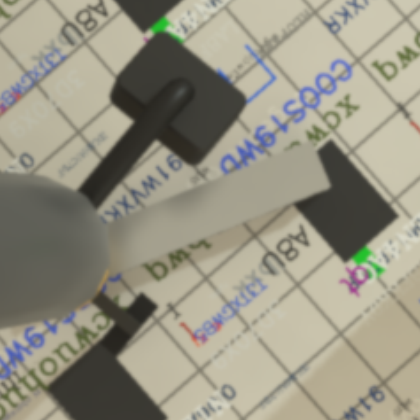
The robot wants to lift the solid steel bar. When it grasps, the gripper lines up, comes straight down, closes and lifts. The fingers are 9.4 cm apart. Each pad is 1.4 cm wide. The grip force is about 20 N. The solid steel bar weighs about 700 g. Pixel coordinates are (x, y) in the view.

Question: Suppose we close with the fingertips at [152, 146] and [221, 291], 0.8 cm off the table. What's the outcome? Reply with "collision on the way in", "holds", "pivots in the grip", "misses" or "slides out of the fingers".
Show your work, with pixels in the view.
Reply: Way in: clear.
The fingers overlap it by 1.1 cm from their tips.
Width at the pads: 2.9 cm
Once gripped, the pads press on it head-on.
Weight: about 700 g
Center of mass: [186, 218], 0.1 cm horizontally from the middle of where it's gripped
The pads can hold that.
Answer: holds
